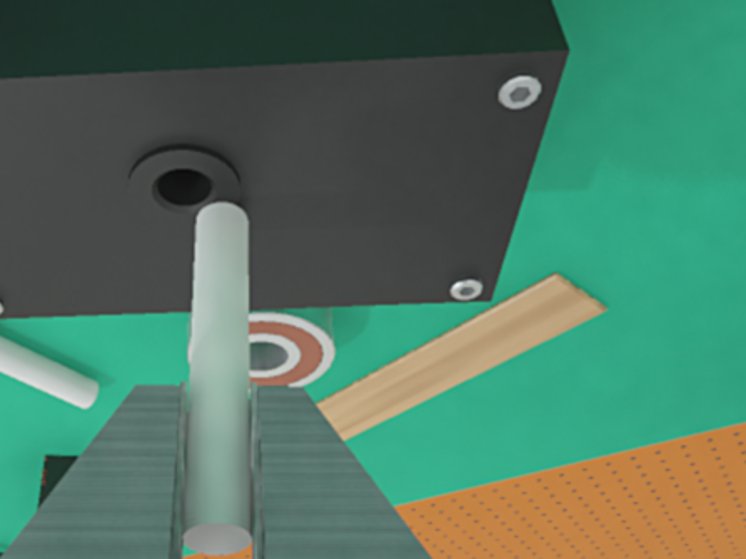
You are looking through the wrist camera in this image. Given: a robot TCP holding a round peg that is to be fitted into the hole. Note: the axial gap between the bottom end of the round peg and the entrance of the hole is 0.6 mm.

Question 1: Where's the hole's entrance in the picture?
x=184, y=191

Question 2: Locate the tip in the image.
x=222, y=221

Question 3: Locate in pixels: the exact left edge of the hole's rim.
x=157, y=190

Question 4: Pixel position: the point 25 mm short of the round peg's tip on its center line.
x=220, y=345

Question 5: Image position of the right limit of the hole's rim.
x=211, y=192

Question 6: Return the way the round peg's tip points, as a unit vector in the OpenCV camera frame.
[0.01, -0.75, 0.66]

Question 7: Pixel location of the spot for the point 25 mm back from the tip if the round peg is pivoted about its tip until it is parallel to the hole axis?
x=221, y=356

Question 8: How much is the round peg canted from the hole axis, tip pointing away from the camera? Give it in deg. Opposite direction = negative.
6

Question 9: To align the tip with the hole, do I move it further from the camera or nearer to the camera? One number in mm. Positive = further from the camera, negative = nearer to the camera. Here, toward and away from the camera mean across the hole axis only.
-6.0

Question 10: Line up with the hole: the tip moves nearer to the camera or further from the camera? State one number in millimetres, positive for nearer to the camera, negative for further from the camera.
6.0

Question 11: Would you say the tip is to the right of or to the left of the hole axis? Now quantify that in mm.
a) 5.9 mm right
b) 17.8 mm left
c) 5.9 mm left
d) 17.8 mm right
a

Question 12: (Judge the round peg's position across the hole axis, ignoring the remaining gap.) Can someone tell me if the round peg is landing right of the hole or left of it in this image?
It's landing right of it.
